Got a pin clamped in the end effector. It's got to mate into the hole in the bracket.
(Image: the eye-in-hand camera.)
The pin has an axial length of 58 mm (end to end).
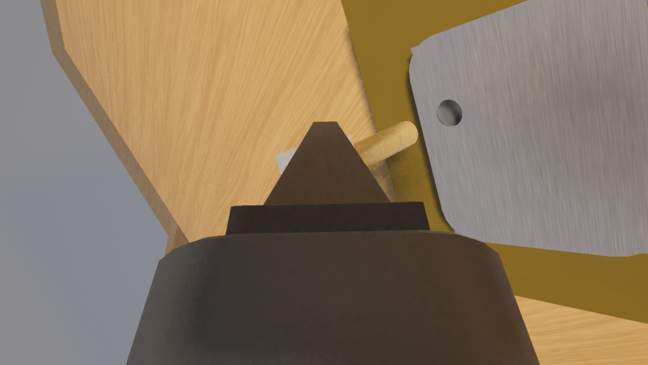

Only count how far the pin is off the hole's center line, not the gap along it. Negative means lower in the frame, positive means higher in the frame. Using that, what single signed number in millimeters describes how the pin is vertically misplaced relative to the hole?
+1 mm

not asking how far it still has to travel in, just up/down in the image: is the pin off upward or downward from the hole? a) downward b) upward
b

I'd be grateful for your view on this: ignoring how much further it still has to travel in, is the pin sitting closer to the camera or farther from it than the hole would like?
closer

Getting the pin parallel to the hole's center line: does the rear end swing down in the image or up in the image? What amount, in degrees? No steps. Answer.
Down, 1 degree

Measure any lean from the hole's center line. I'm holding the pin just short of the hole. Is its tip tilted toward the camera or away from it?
Away from the camera.

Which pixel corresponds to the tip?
x=406, y=133

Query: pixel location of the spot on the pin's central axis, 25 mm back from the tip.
x=368, y=152

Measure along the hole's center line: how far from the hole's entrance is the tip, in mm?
35 mm

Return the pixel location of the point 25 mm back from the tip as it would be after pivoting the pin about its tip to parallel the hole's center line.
x=368, y=154

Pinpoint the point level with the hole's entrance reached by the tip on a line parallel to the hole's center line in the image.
x=449, y=109

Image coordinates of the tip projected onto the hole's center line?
x=406, y=137

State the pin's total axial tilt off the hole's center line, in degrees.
2 degrees
